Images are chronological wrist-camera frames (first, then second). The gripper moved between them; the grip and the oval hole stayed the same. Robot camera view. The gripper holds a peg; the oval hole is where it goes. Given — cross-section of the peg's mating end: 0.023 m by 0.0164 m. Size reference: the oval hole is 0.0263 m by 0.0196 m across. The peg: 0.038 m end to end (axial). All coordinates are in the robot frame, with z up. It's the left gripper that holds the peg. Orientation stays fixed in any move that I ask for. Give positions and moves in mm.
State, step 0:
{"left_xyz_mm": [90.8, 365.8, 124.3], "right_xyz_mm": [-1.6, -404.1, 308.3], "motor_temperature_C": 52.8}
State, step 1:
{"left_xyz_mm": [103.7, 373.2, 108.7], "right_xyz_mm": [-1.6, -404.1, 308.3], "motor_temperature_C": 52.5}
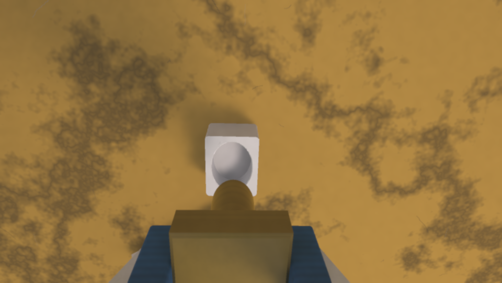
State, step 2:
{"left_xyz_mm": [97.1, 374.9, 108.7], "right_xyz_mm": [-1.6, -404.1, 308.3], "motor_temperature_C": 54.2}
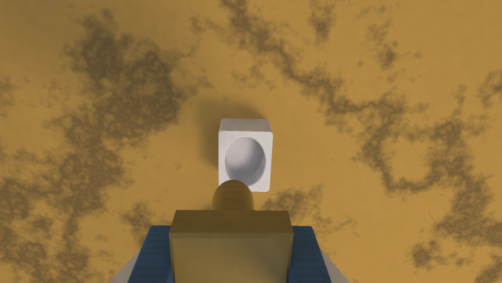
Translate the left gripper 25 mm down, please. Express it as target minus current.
[0.0, 0.0, -25.0]
